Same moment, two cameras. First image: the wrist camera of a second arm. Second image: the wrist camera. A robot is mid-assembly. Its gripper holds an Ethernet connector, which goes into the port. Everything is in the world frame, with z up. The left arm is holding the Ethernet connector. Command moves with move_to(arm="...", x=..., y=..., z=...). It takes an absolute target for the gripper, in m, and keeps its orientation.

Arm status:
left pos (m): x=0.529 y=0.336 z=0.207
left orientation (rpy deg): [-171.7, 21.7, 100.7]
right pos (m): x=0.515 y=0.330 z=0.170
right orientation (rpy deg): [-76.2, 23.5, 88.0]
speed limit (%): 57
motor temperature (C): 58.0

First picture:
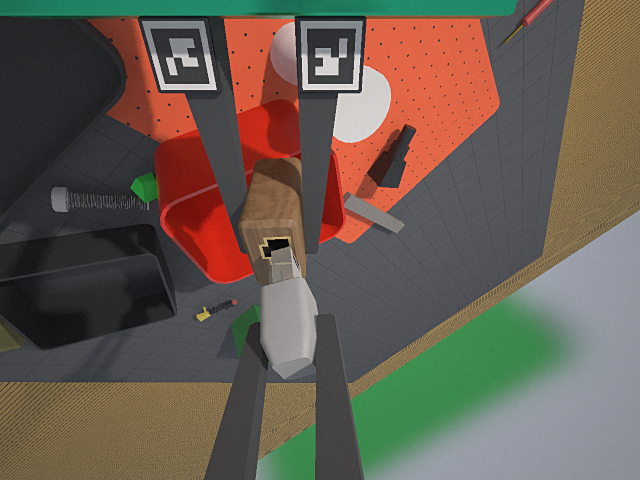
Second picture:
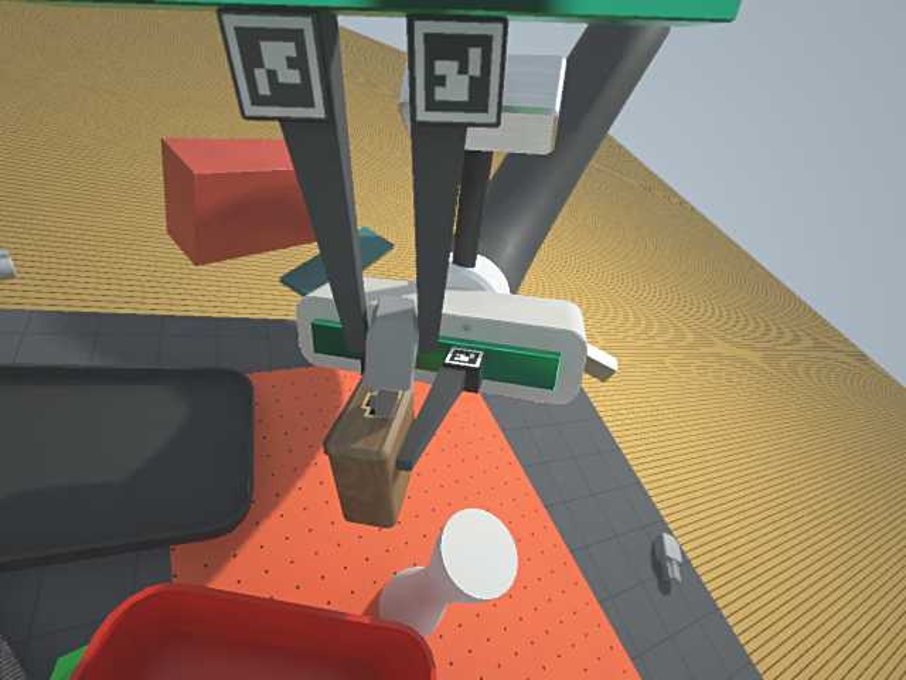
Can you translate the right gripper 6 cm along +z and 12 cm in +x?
move_to(arm="right", x=0.635, y=0.330, z=0.230)
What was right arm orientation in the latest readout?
[-76.2, 23.5, 88.0]
